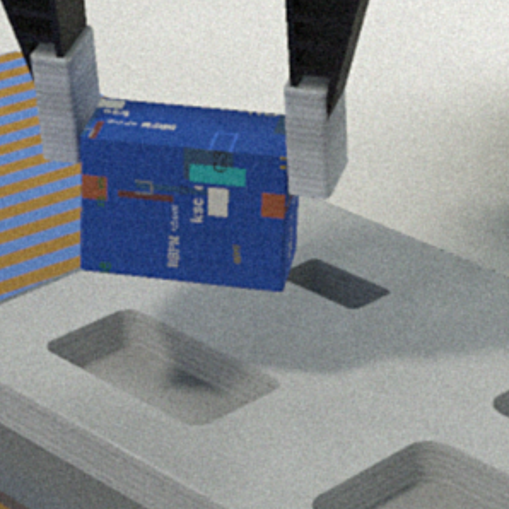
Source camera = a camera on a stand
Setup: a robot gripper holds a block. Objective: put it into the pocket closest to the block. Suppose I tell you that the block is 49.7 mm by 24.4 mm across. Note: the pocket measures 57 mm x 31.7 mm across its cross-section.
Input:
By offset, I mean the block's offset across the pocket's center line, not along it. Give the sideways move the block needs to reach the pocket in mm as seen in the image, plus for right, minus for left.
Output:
-7 mm
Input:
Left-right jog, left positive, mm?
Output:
7 mm
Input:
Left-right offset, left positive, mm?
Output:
-7 mm
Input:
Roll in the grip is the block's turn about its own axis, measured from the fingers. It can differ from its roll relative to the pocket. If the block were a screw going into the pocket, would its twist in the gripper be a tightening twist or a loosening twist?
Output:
It would be a loosening twist of 9 degrees.
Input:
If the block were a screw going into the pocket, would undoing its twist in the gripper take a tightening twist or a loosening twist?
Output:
It would take a tightening twist of 9 degrees.
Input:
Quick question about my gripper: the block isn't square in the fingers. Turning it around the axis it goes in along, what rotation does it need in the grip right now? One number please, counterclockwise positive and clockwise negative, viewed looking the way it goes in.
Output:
-9°
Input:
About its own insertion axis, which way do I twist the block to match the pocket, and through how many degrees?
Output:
Clockwise, through 35 degrees.
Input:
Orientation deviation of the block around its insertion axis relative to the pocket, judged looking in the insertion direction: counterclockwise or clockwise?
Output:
counterclockwise
